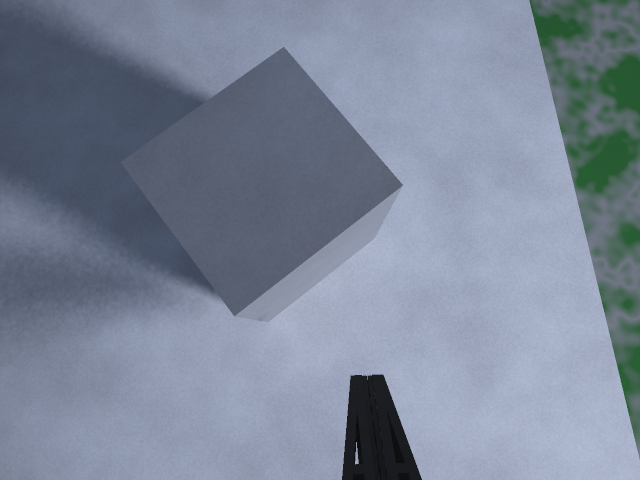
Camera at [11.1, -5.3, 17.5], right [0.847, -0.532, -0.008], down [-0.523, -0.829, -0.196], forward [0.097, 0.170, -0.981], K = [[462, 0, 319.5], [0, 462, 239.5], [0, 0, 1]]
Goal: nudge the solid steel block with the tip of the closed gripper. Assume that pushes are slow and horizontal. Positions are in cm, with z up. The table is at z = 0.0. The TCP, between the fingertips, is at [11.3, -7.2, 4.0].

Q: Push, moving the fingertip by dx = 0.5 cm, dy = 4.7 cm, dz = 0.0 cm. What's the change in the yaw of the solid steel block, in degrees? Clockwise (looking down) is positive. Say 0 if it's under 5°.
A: 0
